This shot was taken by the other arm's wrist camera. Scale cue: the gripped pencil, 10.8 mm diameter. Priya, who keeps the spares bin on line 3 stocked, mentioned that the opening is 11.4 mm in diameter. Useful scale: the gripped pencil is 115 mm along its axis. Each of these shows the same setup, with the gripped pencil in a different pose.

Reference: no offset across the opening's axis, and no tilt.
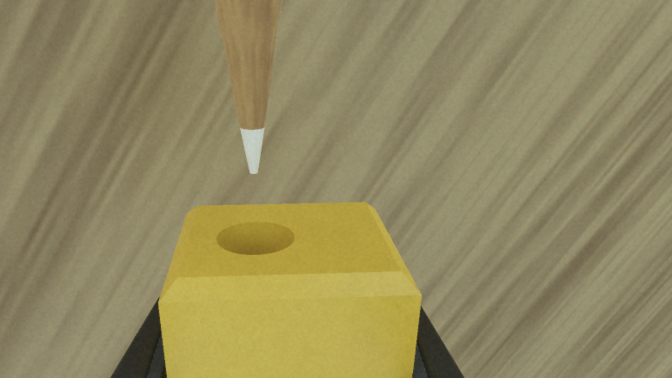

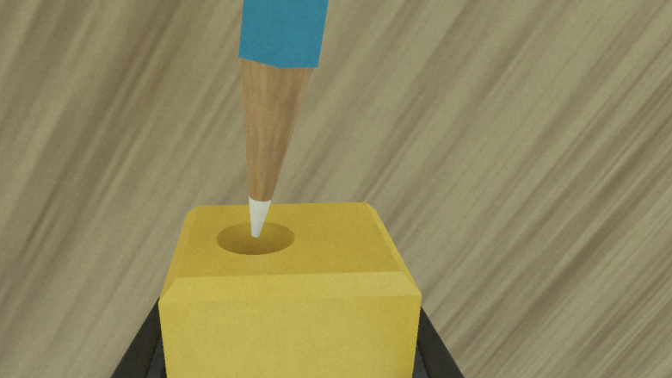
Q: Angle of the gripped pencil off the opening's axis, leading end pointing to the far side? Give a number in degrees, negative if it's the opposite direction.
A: 6.0
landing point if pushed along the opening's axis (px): (255, 236)
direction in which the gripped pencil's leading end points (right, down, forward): [-0.14, 0.86, 0.49]

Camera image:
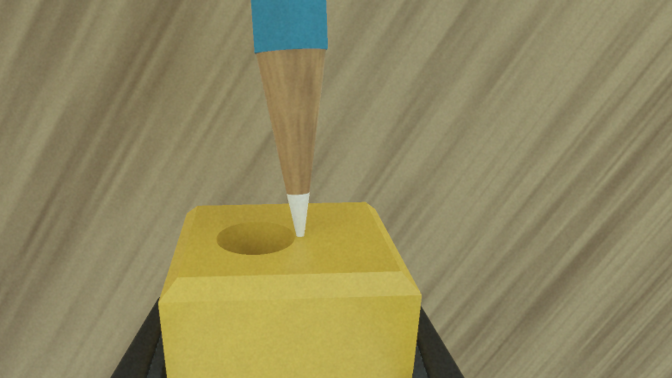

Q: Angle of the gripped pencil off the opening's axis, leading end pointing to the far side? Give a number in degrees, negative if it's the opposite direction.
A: -9.8
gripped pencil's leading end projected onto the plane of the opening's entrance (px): (300, 237)
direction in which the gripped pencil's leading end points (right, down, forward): [0.06, 0.97, 0.25]

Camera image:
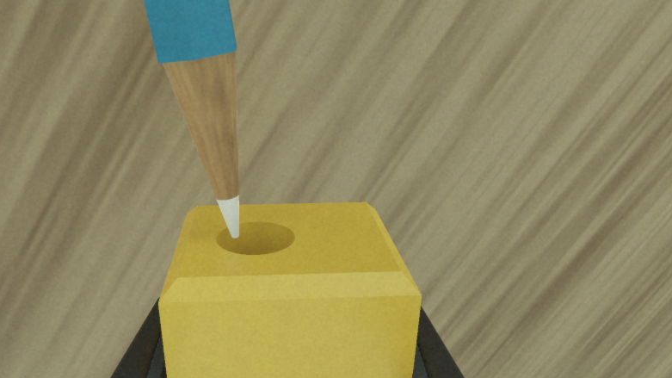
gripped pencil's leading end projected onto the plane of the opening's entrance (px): (235, 237)
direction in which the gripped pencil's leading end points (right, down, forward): [0.14, 0.90, 0.41]

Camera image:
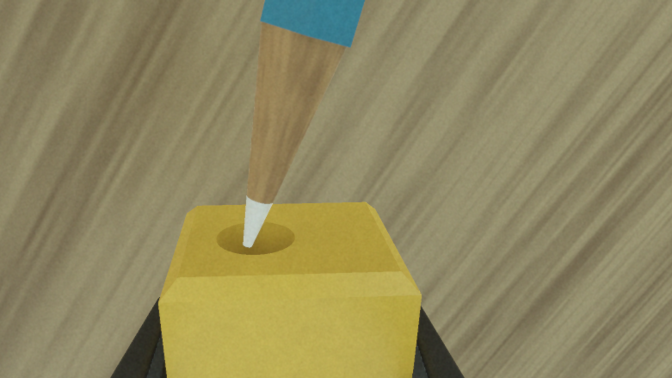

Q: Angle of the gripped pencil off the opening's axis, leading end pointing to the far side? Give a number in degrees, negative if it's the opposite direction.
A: 0.0
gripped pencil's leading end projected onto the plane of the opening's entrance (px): (248, 275)
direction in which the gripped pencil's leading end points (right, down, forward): [-0.27, 0.89, 0.38]

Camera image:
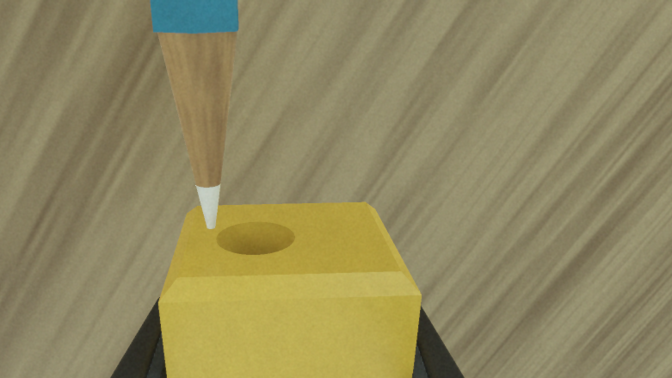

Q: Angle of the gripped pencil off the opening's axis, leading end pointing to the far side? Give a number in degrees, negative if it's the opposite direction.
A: 0.0
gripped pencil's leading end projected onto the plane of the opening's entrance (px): (212, 247)
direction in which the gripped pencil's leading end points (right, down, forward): [0.00, 0.91, 0.41]
